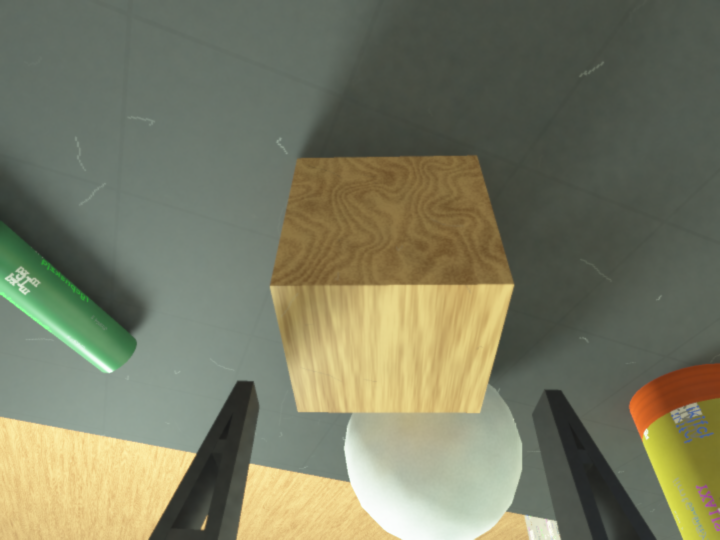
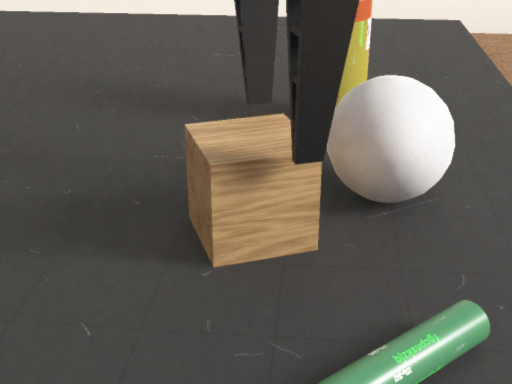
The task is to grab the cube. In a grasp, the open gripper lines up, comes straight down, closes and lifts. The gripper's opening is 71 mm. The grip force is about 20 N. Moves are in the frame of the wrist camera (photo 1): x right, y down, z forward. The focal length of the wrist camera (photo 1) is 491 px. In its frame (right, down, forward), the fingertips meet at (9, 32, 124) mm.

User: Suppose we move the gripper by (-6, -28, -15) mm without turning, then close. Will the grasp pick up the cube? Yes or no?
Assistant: Yes

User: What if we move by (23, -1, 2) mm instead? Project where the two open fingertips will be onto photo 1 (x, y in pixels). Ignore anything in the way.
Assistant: (348, 389) and (624, 397)

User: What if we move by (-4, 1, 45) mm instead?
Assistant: (273, 365) and (479, 370)

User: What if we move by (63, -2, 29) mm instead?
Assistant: (477, 362) and (705, 369)

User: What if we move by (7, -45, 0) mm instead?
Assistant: (284, 216) and (565, 224)

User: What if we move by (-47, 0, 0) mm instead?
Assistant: (69, 394) and (350, 402)

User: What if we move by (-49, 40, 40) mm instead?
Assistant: (135, 482) and (348, 488)
